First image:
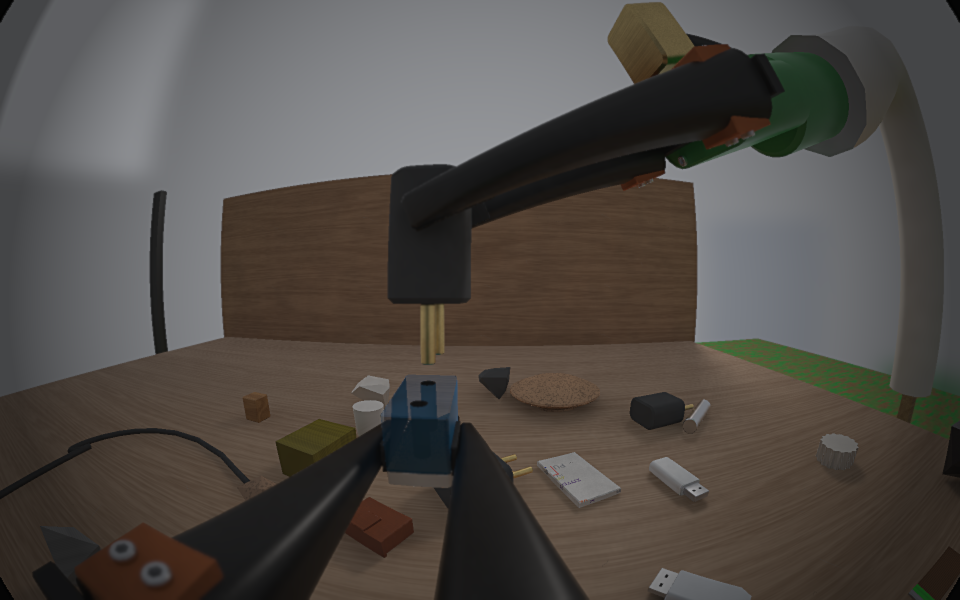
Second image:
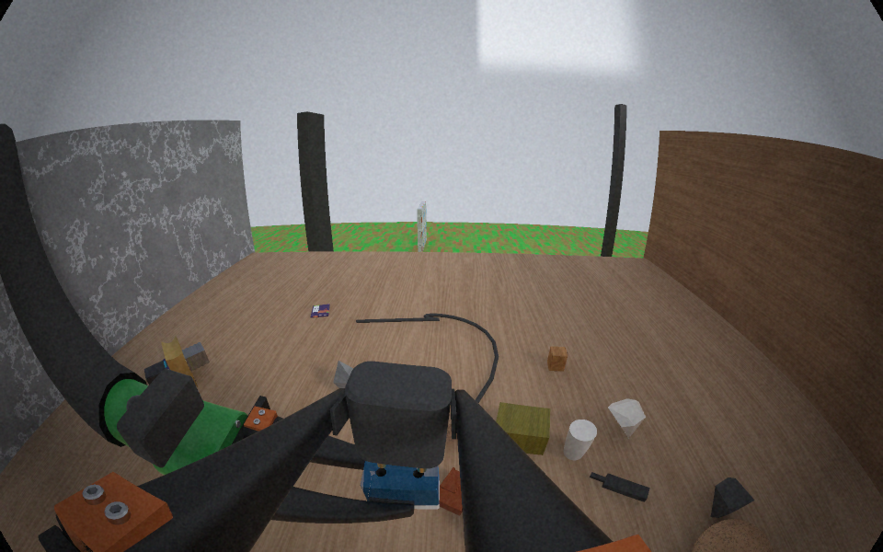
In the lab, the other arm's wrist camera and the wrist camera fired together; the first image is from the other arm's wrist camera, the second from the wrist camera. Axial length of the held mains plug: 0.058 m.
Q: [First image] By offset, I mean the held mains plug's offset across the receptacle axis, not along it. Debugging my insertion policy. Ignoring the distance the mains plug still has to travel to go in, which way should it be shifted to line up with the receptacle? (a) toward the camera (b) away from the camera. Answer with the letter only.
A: a
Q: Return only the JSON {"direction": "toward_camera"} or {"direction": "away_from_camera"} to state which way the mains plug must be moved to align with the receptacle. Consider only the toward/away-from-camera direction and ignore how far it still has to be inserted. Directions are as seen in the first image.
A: {"direction": "toward_camera"}
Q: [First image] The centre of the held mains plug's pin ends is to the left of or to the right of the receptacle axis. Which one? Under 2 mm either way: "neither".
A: right
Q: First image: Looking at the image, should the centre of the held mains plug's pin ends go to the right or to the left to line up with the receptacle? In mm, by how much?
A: left, 3.6 mm
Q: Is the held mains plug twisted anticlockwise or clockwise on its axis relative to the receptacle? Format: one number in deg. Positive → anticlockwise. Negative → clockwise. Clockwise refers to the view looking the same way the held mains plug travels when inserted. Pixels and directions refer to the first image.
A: -2
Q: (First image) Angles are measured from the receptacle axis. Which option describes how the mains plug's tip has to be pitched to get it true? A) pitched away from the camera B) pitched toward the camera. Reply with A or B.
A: A
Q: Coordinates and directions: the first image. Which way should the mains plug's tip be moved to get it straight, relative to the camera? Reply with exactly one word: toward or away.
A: away
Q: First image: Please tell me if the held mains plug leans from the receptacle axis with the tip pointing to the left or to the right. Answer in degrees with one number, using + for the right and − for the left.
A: -1
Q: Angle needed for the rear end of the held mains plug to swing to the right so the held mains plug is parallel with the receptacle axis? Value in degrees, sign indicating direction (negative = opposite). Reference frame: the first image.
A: -1
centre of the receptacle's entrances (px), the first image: [423, 392]
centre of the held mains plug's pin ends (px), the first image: [433, 358]
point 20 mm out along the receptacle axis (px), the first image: [421, 332]
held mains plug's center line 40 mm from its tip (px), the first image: [433, 235]
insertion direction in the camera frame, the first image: [0.00, 1.00, 0.10]
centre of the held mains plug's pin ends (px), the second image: [401, 467]
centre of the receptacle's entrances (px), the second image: [399, 473]
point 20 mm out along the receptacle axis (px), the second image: [394, 451]
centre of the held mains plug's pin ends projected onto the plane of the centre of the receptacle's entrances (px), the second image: [404, 478]
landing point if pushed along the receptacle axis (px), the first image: [434, 390]
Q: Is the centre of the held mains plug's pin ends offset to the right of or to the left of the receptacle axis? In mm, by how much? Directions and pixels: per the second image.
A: right, 1.7 mm
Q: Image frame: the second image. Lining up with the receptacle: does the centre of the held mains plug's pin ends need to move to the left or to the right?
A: left
